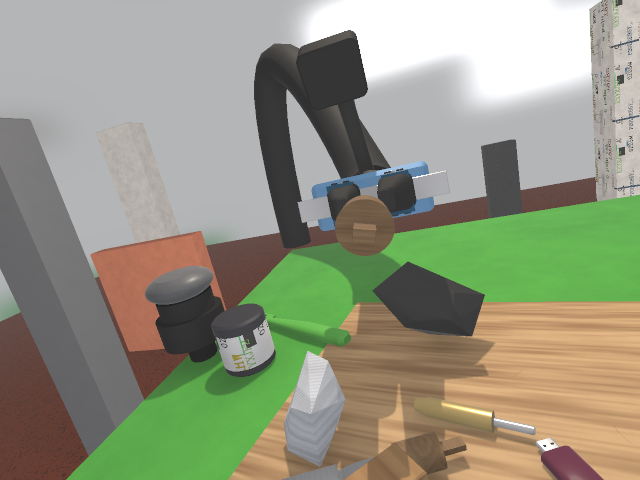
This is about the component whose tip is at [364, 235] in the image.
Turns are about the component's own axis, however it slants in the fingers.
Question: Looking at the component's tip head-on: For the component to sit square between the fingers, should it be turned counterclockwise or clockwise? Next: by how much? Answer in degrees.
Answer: 15° counterclockwise
